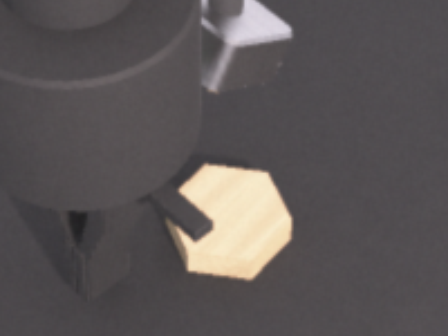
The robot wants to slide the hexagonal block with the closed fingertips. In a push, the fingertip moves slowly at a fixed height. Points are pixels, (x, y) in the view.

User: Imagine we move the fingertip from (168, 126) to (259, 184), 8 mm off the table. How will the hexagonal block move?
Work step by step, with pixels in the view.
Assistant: In the view, it goes mostly right.
The center of mass is at (227, 220).
The push's line passes above the center of mass.
Pushing right, above the center of mass, turns it clockwise.
Answer: It slides, and turns clockwise by about 30° (seen from above).
